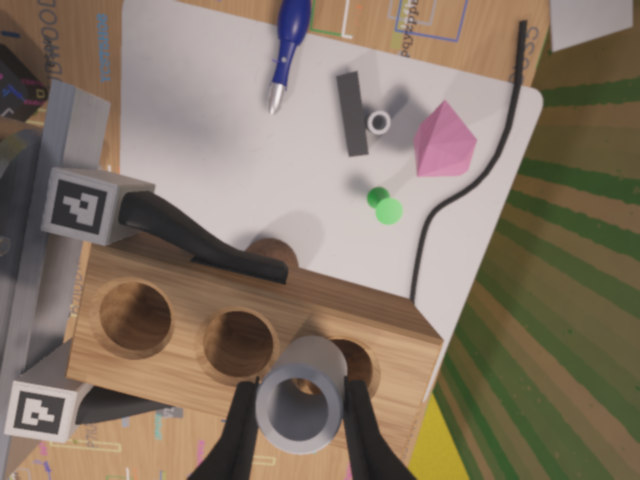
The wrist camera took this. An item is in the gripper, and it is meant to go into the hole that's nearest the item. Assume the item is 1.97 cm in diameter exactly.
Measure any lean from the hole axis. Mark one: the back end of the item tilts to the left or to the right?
left

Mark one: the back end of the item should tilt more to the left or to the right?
right

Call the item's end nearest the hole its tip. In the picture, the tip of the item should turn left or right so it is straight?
left

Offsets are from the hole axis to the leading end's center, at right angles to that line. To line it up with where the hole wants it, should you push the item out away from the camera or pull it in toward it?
Push out

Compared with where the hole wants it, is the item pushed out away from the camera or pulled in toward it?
Pulled in

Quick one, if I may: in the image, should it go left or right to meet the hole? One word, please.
right

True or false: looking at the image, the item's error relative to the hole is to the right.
False

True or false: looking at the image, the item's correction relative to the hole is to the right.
True

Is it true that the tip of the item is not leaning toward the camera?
Yes

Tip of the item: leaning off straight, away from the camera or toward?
Away

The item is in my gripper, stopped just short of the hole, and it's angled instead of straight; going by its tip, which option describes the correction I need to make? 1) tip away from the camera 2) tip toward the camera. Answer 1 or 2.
2
